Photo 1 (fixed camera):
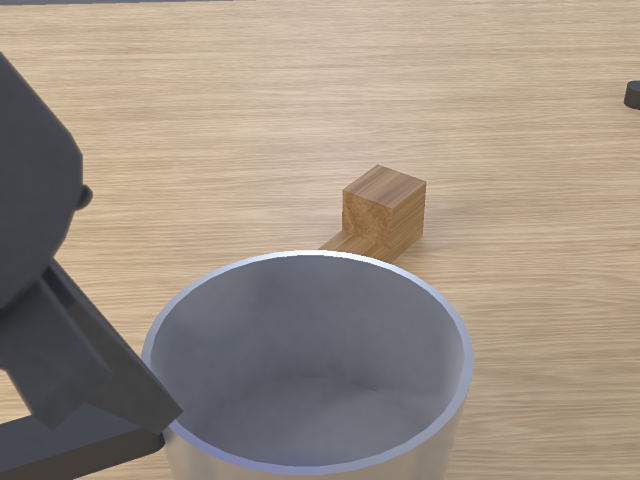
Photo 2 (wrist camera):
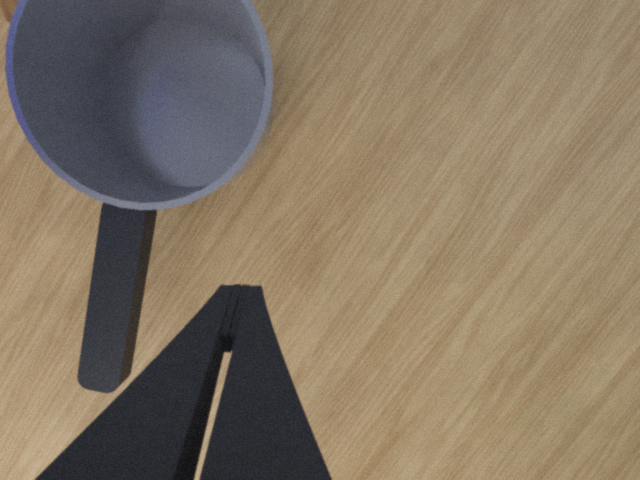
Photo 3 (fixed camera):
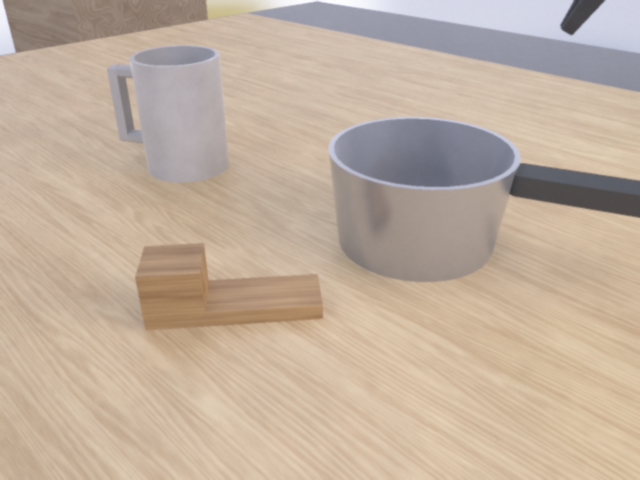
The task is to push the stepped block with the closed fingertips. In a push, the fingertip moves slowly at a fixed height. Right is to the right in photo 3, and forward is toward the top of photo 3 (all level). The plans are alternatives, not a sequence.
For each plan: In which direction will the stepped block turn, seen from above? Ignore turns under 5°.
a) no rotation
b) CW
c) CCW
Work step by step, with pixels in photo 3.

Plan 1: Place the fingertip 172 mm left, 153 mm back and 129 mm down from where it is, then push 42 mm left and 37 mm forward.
Center of mass: [206, 290]
Path: [301, 336] to [233, 297]
Looking along the push, its line passes 14 mm right of the center of mass.
Pushing on the right turns it counterclockwise.
Answer: c

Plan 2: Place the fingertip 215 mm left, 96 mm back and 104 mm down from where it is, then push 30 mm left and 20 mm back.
Center of mass: [206, 290]
Path: [233, 243] to [177, 261]
Looking along the push, its line passes 14 mm right of the center of mass.
Pushing on the right turns it counterclockwise.
Answer: c

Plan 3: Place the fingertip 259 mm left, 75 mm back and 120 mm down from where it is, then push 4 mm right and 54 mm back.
Center of mass: [206, 290]
Path: [171, 248] to [158, 297]
Looking along the push, its line passes 27 mm right of the center of mass.
Pushing on the right turns it counterclockwise.
Answer: c

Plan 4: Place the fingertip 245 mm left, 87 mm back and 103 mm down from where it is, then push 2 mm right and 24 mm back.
Center of mass: [206, 290]
Path: [186, 235] to [182, 256]
Looking along the push, its line passes 13 mm right of the center of mass.
Pushing on the right turns it counterclockwise.
Answer: c
